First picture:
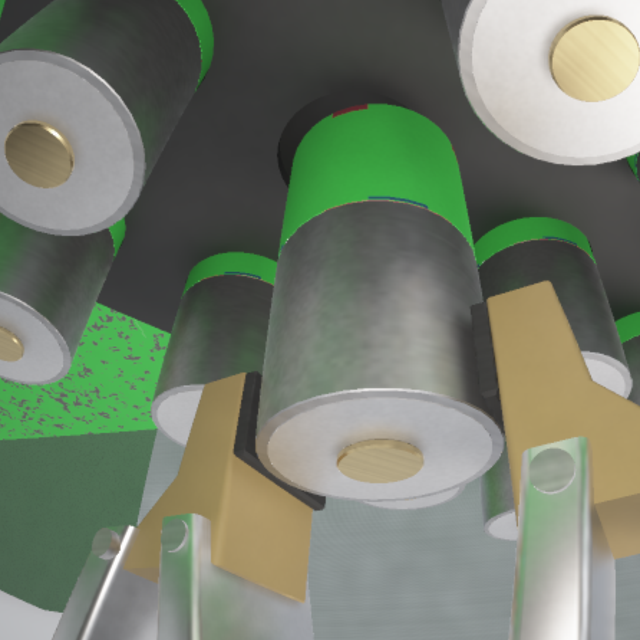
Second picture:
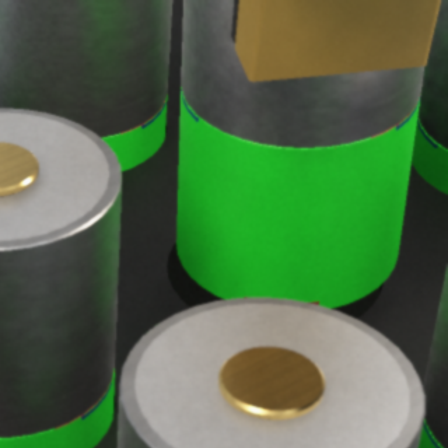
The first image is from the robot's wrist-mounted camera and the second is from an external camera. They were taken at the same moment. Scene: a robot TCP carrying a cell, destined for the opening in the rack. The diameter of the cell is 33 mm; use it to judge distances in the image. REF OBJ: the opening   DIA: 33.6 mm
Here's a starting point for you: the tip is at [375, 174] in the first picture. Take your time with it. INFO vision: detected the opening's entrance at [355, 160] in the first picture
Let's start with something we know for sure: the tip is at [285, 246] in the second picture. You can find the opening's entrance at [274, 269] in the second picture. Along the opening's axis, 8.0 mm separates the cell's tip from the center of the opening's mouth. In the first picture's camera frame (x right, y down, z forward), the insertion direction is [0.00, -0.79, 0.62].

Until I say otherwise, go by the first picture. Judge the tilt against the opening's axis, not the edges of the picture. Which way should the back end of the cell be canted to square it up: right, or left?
It should be canted left.

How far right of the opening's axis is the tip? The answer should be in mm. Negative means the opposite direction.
4.2

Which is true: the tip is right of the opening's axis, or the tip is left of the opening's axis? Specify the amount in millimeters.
4.2 mm right

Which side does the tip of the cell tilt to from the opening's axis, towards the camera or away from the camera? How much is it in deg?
1.3 degrees towards

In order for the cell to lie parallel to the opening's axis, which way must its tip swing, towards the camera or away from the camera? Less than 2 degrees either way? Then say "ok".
ok

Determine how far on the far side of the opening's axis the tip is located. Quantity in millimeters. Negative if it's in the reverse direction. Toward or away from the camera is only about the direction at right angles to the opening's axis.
-2.2

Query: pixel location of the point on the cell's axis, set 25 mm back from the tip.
[376, 262]

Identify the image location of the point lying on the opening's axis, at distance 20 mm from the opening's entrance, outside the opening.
[351, 219]

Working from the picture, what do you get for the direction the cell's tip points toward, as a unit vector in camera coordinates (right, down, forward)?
[-0.03, -0.80, 0.60]

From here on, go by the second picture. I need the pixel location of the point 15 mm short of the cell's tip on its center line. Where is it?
[292, 164]

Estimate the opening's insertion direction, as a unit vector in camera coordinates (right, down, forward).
[0.06, 0.74, 0.67]

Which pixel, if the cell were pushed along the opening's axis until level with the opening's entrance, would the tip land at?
[280, 287]

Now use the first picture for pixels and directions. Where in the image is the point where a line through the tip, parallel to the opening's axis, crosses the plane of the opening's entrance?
[375, 153]
